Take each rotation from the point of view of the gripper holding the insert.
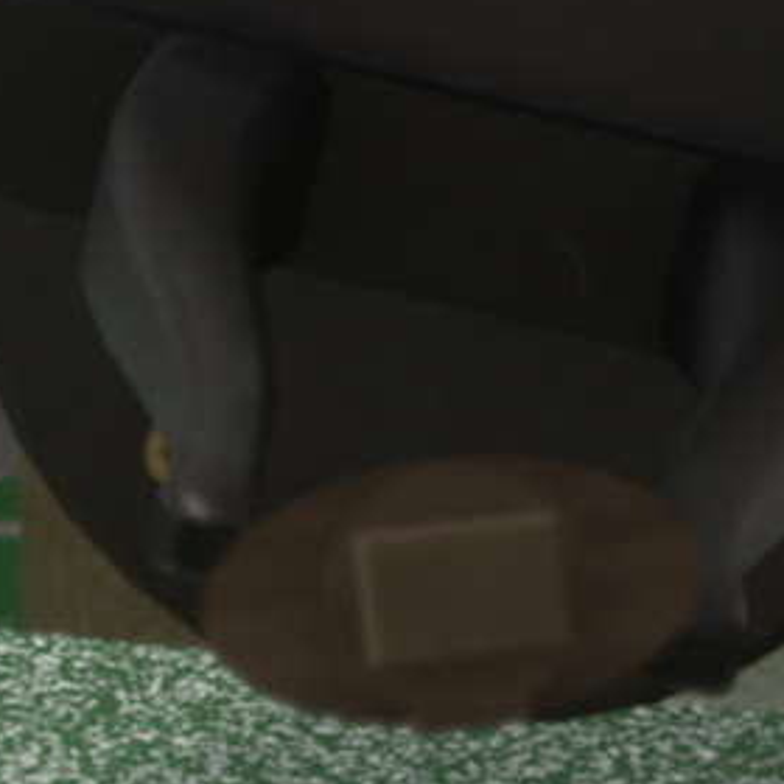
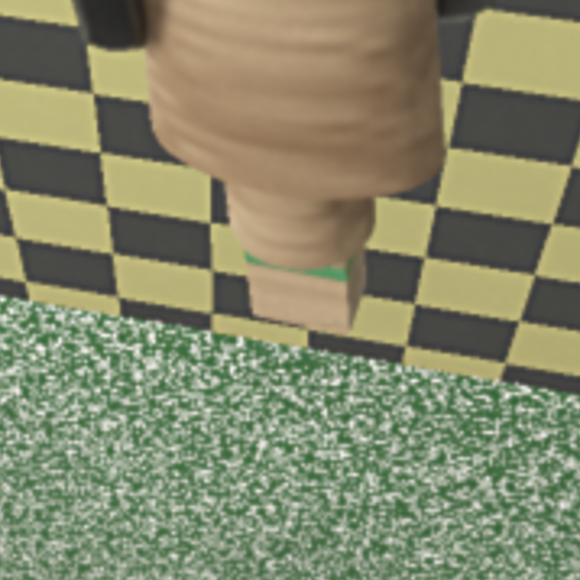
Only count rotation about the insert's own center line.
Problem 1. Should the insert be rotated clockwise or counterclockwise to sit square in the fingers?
Counterclockwise

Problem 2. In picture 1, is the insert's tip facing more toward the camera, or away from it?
Toward
